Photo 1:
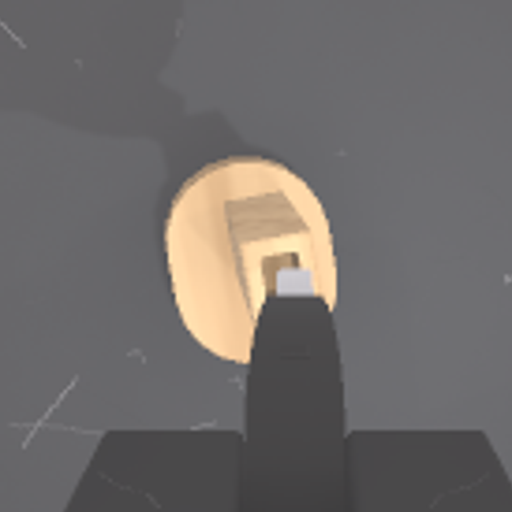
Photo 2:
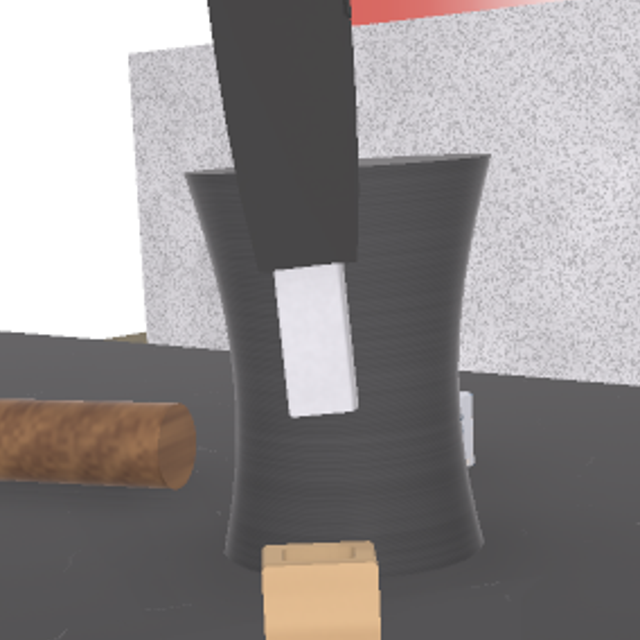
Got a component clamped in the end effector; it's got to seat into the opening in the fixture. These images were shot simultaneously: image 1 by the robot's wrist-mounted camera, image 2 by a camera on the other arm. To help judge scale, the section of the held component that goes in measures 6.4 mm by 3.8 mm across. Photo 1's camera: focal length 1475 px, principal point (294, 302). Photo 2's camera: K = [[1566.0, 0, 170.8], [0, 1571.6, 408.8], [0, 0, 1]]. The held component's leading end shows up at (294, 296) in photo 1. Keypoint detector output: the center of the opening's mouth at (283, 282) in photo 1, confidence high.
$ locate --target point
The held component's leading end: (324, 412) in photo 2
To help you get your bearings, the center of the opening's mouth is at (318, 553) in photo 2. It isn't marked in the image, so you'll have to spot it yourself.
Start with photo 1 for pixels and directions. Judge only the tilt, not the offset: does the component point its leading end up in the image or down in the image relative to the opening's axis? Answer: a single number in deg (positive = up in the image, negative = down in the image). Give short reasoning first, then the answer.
Leading end at (294, 296)
50 mm back along its center line: (294, 474)
If it were straight, that would be at (360, 425)
The difference has a component of 48.2 px down in the image
At about 12.18 px/mm, that's 48.2 / 12.18 = 4.0 mm
Its back end leans asin(4.0 / 50) = 5° that way, so its leading end points up in the image
So: +5

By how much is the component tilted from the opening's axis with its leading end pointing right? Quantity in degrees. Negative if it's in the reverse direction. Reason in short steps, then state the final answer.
Leading end at (294, 296)
50 mm back along its center line: (294, 474)
If it were straight, that would be at (360, 425)
The difference has a component of 64.6 px left
At about 12.72 px/mm, that's 64.6 / 12.72 = 5.1 mm
Its back end leans asin(5.1 / 50) = 6° that way, so its leading end points right
So: +6

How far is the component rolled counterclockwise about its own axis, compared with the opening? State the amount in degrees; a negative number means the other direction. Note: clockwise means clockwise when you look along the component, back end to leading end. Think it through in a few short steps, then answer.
Across its leading end, its midline runs from (277, 296) to (312, 296)
Matched to the opening, that would run from (277, 299) to (312, 293)
So it's rolled about 10° clockwise
So: -10

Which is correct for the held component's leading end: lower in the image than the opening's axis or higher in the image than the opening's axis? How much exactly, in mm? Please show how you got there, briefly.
Leading end at (294, 296), opening at (283, 282)
Gap along the axis ≈ 14.2 mm
Pushed straight in, it lands at (282, 272)
Its miss has a component of 10.0 px up in the image
Scale that way ≈ 8.11 px/mm
Offset = 10.0 / 8.11 = 1.2 mm
So: Higher, 1.2 mm

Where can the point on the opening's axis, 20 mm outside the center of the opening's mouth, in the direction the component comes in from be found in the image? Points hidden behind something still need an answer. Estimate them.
(301, 318)

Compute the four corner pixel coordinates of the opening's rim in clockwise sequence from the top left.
(259, 257), (297, 250), (308, 307), (269, 315)

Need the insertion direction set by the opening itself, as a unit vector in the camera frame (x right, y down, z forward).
[-0.10, -0.21, 0.97]

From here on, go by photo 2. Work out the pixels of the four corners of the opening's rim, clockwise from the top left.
(282, 548), (354, 545), (356, 558), (282, 561)

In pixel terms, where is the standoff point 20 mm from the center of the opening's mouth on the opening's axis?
(309, 354)

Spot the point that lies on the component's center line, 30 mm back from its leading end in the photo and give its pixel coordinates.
(290, 104)

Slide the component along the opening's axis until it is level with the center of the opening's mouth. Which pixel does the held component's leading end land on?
(331, 553)
